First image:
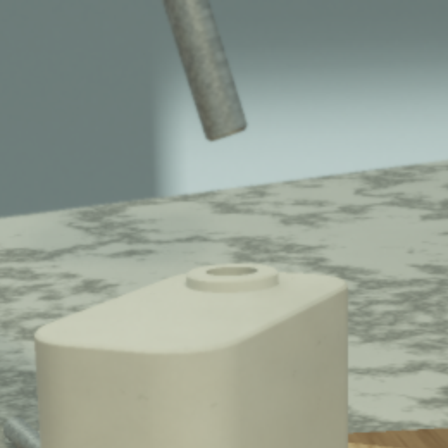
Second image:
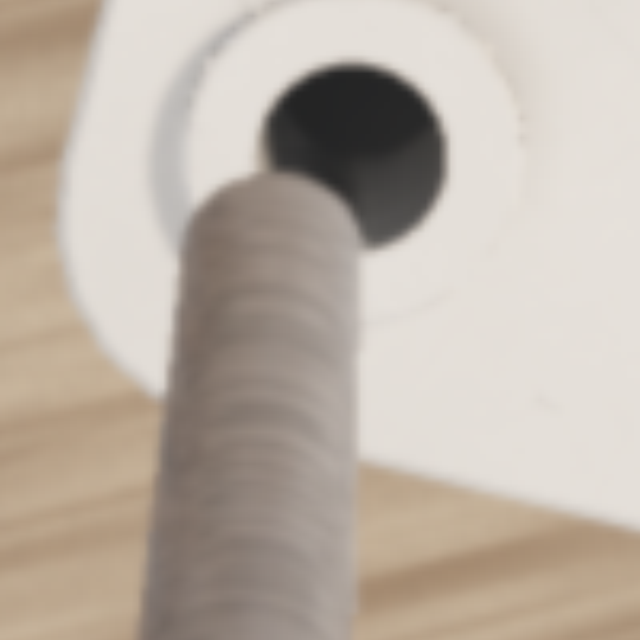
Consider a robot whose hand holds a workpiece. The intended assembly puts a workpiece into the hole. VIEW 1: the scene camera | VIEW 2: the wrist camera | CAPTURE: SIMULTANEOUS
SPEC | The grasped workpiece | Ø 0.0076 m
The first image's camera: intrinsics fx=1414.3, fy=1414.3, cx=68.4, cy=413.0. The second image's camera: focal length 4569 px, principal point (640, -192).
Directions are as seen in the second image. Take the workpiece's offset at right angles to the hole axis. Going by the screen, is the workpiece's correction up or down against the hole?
The correction is up on the screen.
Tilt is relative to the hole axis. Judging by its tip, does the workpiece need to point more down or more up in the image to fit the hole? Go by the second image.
down
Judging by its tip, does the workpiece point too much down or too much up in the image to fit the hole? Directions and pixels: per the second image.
up
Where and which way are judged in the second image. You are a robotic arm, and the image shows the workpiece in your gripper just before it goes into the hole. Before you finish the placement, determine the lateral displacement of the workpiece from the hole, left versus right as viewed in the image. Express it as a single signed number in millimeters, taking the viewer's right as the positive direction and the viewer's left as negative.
-2.9 mm
